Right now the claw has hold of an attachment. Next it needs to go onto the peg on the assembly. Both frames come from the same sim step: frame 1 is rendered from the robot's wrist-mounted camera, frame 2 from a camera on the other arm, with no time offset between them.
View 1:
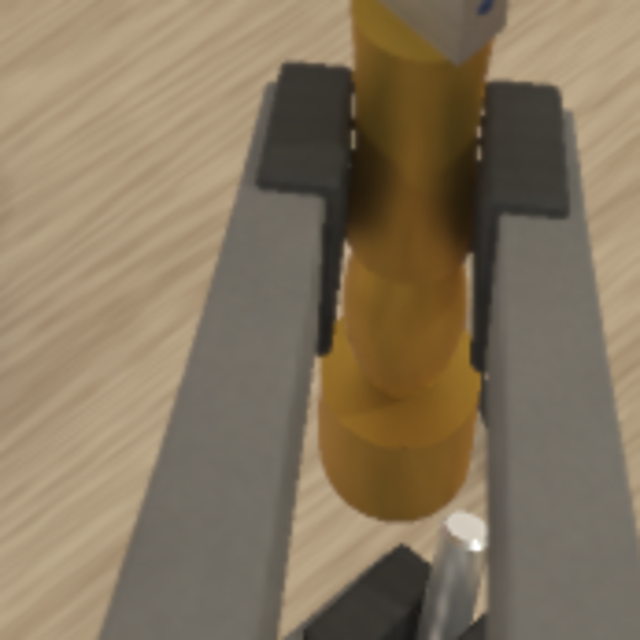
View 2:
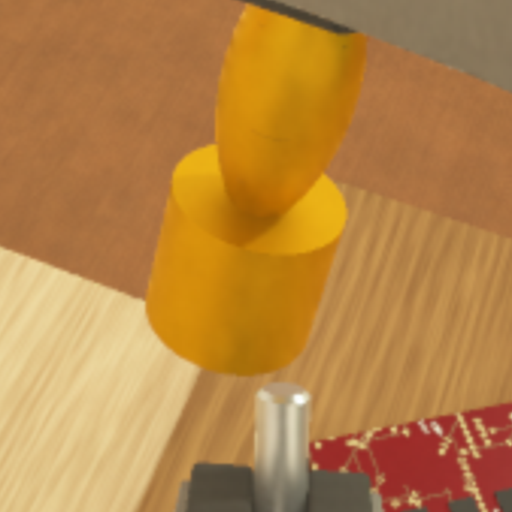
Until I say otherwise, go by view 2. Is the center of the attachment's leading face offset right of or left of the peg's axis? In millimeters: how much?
left, 5.5 mm

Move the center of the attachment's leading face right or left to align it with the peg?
right

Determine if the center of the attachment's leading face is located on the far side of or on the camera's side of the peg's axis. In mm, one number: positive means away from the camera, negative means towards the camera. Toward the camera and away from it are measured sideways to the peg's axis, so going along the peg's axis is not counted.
-7.3

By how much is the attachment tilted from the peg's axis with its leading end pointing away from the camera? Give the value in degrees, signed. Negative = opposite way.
26

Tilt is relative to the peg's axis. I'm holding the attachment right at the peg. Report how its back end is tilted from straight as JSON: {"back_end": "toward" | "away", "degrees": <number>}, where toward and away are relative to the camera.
{"back_end": "toward", "degrees": 26}

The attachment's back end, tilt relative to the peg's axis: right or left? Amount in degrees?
right, 10°

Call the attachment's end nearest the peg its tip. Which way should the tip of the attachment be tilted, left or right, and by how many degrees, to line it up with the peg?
Right, 10 degrees
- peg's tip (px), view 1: (466, 526)
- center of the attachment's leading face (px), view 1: (395, 445)
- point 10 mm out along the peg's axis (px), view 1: (486, 436)
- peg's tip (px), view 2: (283, 389)
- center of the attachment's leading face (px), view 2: (226, 317)
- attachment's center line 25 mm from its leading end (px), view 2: (289, 86)
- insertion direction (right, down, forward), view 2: [-0.03, 0.99, 0.12]
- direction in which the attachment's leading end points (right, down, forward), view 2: [-0.17, 0.82, 0.54]
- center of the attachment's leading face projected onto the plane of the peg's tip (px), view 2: (223, 413)
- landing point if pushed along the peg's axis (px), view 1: (378, 525)

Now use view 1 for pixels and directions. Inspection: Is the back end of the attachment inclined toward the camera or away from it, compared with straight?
The back end is inclined 28° toward the camera.

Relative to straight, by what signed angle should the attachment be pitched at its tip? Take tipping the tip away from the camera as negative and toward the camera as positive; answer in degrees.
+28°
